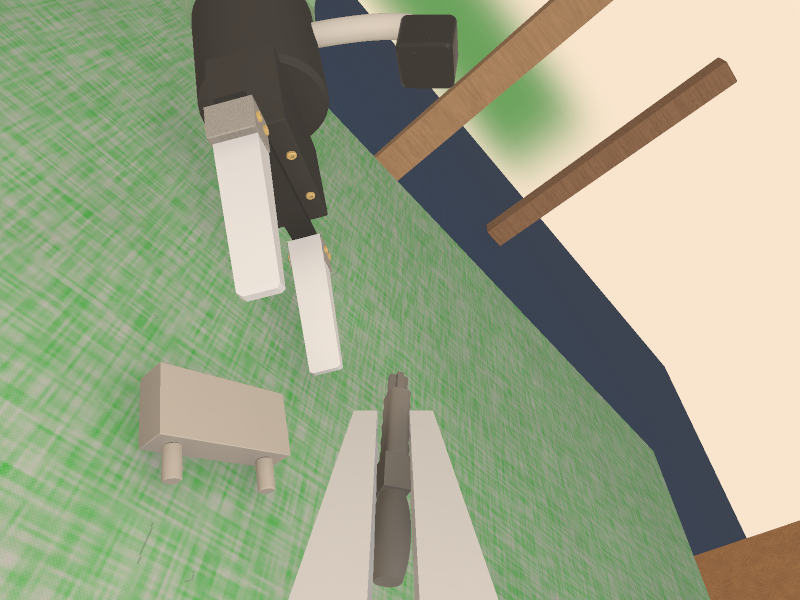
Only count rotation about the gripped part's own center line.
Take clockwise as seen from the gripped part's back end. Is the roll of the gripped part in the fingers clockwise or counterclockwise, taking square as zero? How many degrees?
Clockwise, 17.9°
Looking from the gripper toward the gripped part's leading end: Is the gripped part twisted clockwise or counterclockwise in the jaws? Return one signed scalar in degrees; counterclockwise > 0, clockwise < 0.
-17.9
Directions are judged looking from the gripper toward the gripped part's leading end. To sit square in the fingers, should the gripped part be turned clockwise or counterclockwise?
Counterclockwise
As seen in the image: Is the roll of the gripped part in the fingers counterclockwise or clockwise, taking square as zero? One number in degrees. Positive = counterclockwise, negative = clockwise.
-17.9
